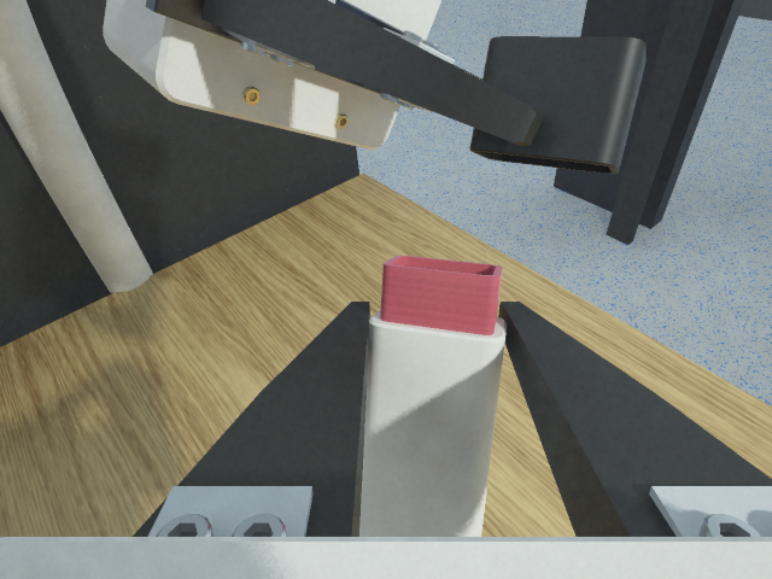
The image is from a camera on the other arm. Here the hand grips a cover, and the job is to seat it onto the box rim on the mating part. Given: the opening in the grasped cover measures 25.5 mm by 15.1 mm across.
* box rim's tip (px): [444, 265]
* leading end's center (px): [543, 162]
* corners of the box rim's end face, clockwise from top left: [380, 264], [397, 254], [503, 265], [500, 277]
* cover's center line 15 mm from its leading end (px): [559, 84]
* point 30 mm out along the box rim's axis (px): [456, 120]
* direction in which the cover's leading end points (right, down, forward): [-0.16, 0.97, 0.20]
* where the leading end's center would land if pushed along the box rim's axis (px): [528, 272]
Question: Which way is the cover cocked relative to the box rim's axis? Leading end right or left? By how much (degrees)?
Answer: 5 deg left
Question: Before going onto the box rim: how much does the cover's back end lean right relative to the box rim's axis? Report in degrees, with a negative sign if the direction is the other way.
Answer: 5
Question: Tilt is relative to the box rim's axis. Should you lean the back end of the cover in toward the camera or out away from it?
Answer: toward
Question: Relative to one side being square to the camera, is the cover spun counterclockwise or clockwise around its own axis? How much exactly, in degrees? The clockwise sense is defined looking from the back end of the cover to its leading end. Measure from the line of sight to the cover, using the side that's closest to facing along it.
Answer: 11 deg clockwise
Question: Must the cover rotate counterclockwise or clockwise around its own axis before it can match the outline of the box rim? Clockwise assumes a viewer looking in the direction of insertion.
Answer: counterclockwise
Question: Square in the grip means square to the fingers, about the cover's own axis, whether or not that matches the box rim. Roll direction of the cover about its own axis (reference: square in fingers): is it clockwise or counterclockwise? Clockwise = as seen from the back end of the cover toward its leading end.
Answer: counterclockwise
